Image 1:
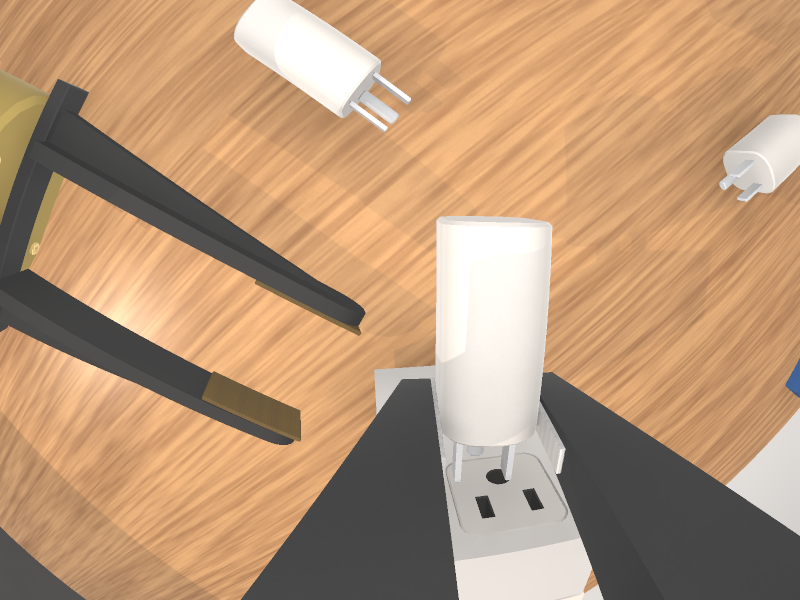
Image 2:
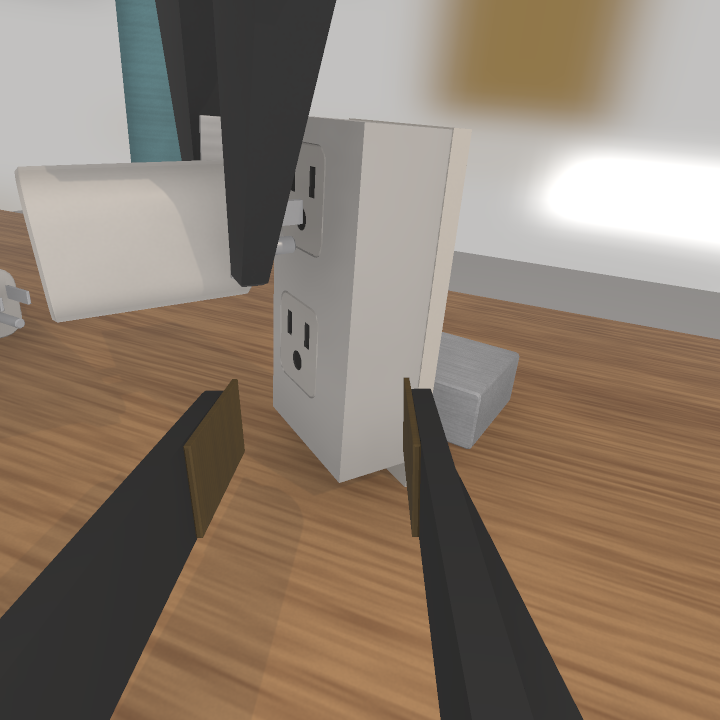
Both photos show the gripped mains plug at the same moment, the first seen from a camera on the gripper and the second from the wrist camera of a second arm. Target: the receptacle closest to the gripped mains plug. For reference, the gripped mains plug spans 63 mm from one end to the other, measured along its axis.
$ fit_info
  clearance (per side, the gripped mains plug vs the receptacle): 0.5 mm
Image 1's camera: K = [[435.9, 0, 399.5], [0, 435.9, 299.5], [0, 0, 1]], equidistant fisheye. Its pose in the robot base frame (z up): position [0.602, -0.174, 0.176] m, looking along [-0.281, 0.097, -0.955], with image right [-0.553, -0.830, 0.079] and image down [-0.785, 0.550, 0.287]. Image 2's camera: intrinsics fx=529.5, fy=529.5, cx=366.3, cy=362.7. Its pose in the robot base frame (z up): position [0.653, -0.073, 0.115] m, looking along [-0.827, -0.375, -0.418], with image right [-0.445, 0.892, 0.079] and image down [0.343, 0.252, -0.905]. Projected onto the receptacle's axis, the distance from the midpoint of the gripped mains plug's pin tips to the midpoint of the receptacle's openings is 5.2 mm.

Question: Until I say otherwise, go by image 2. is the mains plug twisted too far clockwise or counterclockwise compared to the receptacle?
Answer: clockwise
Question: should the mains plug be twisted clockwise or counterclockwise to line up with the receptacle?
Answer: counterclockwise
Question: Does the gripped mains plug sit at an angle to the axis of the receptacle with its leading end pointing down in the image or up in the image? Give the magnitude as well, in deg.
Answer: up, 3 degrees
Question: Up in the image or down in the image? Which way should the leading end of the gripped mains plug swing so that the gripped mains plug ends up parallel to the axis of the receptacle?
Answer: down
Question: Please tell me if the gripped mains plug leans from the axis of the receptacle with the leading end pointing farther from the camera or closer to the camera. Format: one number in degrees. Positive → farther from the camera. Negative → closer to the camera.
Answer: -2
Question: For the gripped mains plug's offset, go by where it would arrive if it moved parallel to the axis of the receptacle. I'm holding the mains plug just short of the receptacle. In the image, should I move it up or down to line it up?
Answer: up
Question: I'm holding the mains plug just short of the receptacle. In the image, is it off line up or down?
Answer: down
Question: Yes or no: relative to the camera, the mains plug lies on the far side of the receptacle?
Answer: No
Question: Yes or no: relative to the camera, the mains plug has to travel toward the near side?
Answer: No
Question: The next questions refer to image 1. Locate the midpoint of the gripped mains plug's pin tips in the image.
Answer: (478, 464)
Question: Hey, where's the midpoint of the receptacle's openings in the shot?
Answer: (504, 490)
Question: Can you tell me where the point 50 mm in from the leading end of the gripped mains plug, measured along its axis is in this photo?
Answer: (489, 274)
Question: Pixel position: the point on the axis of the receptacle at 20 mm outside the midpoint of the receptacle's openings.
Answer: (511, 427)
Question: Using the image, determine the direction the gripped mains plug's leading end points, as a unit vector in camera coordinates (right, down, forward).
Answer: [0.01, 0.97, 0.22]
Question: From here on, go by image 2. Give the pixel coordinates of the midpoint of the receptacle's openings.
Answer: (301, 198)
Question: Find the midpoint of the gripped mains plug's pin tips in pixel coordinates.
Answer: (293, 223)
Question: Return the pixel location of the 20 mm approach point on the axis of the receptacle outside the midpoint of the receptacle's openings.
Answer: (233, 198)
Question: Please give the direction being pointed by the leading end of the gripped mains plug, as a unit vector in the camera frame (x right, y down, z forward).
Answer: [0.87, -0.21, 0.46]
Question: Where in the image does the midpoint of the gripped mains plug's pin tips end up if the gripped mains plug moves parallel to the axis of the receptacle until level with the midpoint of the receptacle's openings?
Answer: (310, 223)
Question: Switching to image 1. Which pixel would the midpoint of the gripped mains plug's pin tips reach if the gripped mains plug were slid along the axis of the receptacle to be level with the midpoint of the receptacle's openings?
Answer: (476, 479)
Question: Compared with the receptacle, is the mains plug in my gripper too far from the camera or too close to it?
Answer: It's too far from the camera.
